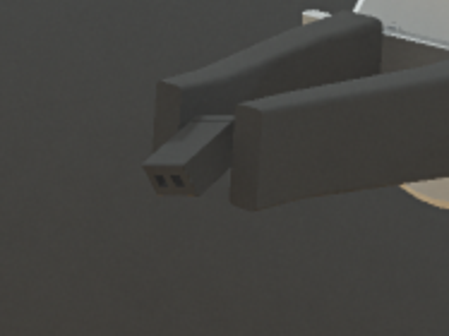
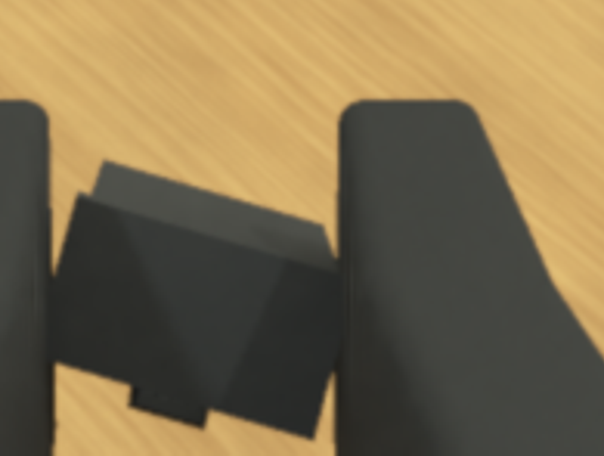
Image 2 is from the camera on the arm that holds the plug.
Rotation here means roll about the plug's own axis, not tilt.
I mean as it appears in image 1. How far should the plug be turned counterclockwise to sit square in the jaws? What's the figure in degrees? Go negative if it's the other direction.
-16
